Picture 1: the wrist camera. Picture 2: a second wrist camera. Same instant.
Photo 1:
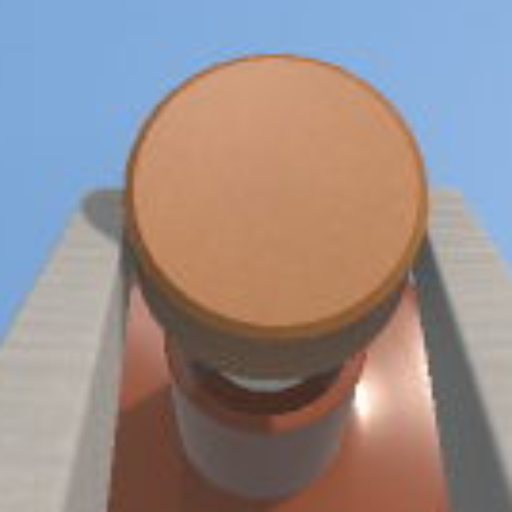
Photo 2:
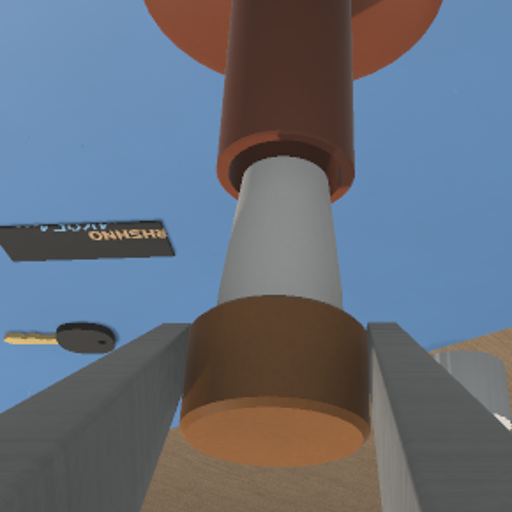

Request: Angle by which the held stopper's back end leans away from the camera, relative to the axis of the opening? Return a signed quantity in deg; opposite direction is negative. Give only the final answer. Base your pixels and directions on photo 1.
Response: 0.0
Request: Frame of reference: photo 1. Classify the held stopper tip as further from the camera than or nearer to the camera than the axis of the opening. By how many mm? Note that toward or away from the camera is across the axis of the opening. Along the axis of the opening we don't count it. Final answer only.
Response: Further, 0.1 mm
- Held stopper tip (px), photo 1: (266, 329)
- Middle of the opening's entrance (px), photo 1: (266, 333)
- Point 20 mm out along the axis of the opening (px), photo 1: (269, 279)
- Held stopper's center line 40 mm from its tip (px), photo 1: (275, 204)
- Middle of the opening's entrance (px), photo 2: (285, 176)
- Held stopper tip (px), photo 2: (285, 182)
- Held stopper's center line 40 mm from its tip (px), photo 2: (275, 410)
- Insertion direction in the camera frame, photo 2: [0.01, -0.83, 0.56]
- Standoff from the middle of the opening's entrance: 1.3 mm
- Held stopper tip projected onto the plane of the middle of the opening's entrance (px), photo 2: (285, 176)
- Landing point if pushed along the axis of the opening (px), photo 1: (266, 332)
